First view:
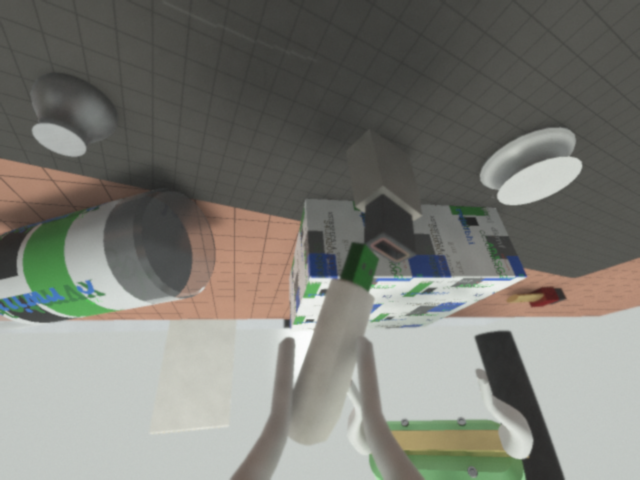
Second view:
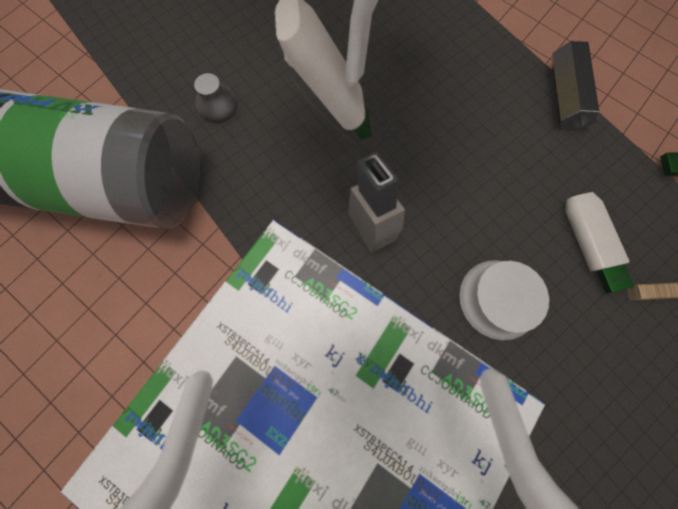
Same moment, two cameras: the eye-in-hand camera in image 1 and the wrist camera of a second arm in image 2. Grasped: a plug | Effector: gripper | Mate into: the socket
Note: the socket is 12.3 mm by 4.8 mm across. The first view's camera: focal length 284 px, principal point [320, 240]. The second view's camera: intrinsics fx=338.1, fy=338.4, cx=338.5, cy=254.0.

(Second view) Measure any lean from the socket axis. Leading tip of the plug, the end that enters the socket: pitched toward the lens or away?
Away
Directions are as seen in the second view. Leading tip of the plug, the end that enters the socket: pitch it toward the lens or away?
Toward the lens
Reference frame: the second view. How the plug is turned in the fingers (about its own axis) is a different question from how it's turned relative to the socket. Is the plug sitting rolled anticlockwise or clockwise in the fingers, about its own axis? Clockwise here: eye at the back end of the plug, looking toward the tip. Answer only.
anticlockwise
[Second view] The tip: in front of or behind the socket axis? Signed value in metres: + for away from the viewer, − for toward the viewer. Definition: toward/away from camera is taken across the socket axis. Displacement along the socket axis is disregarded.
+0.0142
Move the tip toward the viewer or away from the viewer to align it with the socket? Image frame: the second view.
toward
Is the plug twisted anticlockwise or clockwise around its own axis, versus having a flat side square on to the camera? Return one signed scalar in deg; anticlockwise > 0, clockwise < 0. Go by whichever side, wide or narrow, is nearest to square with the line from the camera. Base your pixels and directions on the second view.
-23
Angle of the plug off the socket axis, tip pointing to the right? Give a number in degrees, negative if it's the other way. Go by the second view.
+20
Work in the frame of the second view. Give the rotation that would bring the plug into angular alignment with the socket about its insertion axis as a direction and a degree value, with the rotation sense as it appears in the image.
anticlockwise 25 deg
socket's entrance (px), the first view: [390, 250]
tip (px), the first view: [366, 250]
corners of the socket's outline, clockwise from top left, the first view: [372, 245], [383, 239], [407, 255], [396, 260]
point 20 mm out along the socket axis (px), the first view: [392, 302]
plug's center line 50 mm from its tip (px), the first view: [309, 430]
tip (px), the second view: [364, 124]
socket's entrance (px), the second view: [377, 169]
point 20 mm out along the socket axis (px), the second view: [377, 130]
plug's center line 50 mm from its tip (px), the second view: [290, 21]
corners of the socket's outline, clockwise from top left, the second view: [363, 162], [374, 156], [390, 178], [379, 183]
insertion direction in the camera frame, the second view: [0.10, 0.44, 0.89]
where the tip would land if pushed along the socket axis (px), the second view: [365, 142]
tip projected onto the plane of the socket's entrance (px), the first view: [366, 226]
